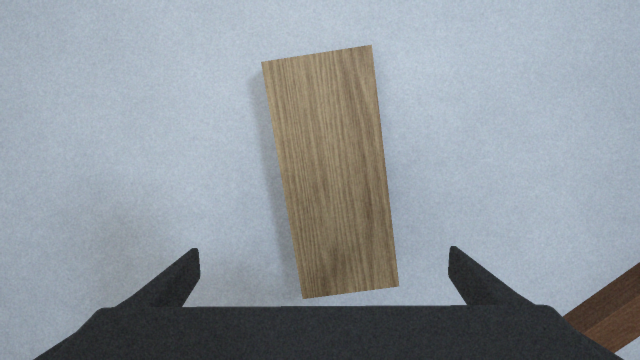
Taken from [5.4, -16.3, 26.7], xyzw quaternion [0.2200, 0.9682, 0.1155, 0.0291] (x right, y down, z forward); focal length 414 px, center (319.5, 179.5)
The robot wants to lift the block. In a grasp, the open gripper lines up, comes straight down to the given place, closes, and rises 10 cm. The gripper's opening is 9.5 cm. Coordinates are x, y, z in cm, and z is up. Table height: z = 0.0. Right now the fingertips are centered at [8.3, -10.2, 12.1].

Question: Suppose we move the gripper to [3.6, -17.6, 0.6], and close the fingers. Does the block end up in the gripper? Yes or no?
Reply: No
